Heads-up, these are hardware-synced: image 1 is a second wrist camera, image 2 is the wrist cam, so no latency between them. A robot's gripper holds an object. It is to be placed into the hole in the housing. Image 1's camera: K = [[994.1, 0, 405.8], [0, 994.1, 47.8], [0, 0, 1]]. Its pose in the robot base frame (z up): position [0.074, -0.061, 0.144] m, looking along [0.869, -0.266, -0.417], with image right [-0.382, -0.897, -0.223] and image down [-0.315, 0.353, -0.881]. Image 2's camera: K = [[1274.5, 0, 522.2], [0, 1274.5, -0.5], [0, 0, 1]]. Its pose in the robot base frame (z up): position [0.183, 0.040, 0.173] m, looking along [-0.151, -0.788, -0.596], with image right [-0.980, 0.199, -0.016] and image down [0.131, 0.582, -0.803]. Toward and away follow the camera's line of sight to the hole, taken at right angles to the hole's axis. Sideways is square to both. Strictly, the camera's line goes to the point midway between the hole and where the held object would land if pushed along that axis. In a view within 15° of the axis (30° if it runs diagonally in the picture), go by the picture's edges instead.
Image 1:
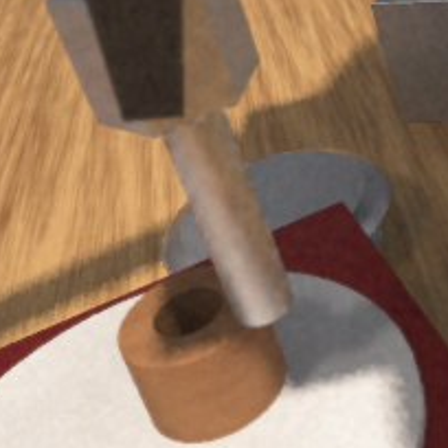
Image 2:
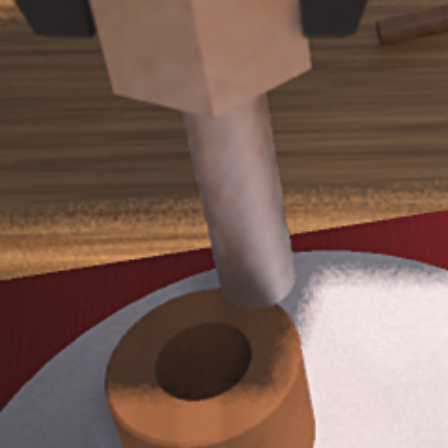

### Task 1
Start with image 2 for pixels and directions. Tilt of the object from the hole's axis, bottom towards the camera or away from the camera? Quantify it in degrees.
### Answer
1 deg away
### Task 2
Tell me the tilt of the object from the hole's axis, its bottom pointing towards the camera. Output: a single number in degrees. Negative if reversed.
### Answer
-1
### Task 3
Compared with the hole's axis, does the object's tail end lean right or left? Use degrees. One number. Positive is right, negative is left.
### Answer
1
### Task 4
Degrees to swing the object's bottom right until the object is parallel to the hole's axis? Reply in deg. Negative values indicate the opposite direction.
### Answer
1
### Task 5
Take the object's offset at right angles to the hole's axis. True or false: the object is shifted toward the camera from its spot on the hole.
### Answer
False
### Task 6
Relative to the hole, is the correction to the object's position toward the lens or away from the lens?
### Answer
Toward the lens
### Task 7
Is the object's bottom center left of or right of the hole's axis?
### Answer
right
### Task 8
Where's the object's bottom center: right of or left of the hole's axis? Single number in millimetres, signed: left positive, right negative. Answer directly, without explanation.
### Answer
-8.0
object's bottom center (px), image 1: [264, 304]
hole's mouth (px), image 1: [188, 311]
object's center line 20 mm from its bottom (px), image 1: [221, 194]
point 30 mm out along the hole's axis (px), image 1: [119, 142]
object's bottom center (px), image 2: [258, 280]
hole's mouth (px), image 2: [203, 360]
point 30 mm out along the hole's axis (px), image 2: [153, 169]
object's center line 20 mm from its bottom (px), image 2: [235, 161]
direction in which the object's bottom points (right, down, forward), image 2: [0.00, 0.79, 0.61]
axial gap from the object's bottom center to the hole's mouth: 0.2 mm
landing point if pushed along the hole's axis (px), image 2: [258, 281]
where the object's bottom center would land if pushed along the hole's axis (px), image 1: [265, 305]
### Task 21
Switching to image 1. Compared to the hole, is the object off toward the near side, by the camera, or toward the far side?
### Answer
Toward the near side, 6.4 mm.
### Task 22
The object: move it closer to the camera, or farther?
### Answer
Farther
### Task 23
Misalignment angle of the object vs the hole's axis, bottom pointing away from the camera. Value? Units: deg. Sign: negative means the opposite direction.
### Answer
1
